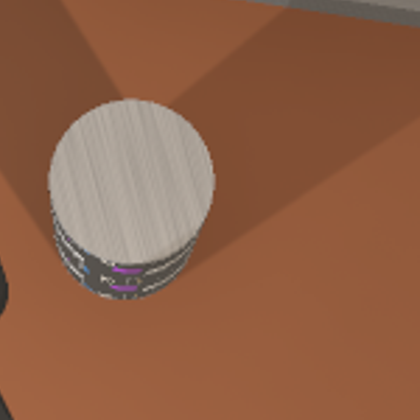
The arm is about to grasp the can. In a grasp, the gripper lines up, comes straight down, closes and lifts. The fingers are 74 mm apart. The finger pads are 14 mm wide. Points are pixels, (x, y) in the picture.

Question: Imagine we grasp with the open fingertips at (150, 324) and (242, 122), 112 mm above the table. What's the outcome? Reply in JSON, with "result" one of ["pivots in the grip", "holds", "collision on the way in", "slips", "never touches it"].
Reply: {"result": "slips"}
